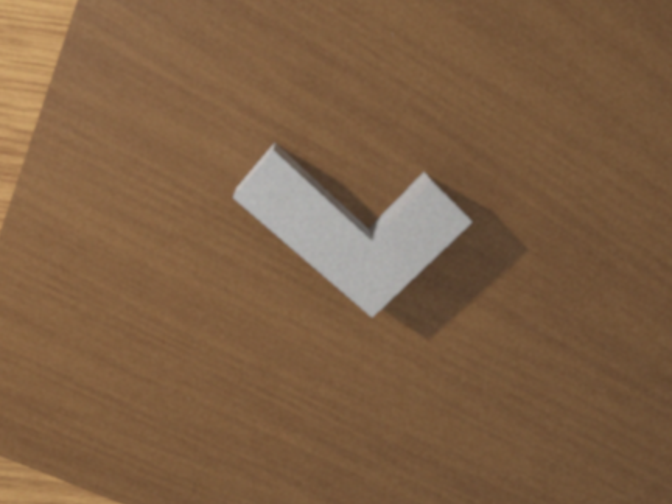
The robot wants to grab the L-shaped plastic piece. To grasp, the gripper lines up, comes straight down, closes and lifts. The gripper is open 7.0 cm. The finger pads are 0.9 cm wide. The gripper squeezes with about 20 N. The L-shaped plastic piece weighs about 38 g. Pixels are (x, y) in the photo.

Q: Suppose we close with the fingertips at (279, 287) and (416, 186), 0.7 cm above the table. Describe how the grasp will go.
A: A finger hits the L-shaped plastic piece on the way in.
